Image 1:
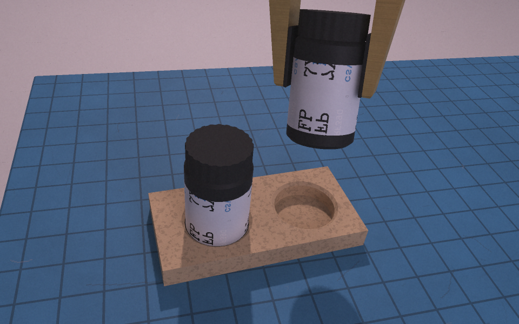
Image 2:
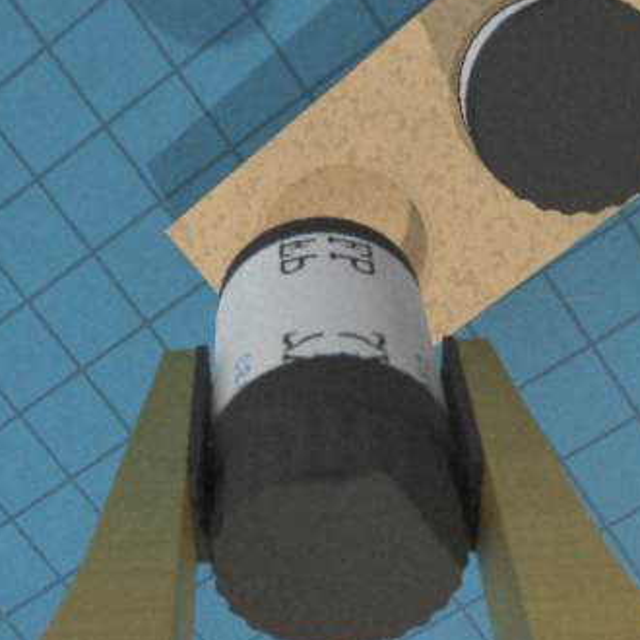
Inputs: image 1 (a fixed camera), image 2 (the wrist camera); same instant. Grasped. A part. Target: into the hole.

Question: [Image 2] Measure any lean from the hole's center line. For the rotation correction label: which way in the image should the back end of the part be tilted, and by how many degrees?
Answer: Left, 7.7°

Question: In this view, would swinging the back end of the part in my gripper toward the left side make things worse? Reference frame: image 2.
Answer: No

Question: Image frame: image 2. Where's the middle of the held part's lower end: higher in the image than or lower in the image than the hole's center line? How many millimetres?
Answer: higher, 1.1 mm

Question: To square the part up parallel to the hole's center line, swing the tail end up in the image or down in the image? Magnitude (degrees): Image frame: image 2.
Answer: up, 18.0°

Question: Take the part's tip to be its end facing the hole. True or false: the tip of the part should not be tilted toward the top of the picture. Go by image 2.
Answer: True
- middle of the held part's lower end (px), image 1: (319, 139)
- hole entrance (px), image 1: (304, 204)
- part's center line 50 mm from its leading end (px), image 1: (331, 42)
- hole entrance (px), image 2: (343, 250)
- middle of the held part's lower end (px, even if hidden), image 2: (318, 301)
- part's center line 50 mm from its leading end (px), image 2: (334, 490)
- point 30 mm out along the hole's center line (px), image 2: (332, 281)
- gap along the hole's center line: 50.0 mm
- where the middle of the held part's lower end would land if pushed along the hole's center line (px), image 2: (340, 245)
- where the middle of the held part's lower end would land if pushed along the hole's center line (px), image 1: (305, 205)

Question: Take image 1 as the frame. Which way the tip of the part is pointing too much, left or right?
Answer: It points too much to the right.

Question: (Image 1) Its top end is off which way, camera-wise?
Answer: Away from the camera.

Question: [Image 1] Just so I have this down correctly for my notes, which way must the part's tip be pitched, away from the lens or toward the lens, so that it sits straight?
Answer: Away
